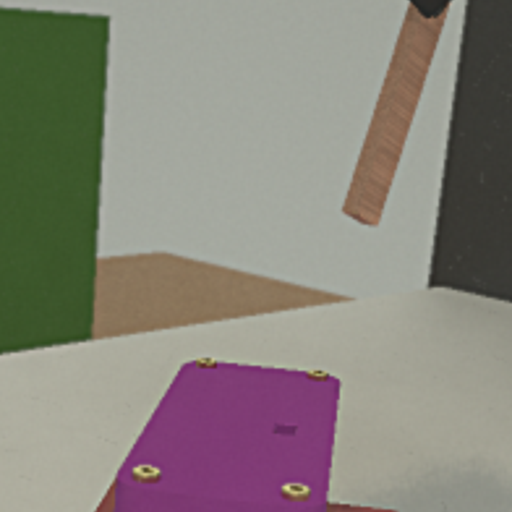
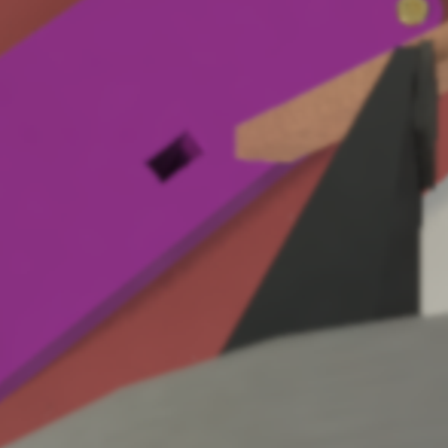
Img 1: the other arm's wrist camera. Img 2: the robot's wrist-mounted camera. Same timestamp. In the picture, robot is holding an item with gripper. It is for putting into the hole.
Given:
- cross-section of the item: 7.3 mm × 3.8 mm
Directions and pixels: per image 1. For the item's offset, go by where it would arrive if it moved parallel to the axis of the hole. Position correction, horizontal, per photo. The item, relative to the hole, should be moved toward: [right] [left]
Left
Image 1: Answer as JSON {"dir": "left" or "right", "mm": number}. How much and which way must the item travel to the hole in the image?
{"dir": "left", "mm": 9.9}
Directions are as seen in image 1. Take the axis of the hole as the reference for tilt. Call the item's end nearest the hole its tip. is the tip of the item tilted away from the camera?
no
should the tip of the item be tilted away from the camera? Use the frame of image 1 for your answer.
yes
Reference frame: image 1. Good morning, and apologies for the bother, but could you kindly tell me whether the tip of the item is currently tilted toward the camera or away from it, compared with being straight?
Toward
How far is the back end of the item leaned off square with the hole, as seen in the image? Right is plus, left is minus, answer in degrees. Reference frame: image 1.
12°
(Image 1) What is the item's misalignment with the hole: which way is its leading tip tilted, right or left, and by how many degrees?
Left, 12 degrees
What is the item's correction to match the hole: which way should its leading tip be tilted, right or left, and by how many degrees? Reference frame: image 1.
Right, 12 degrees
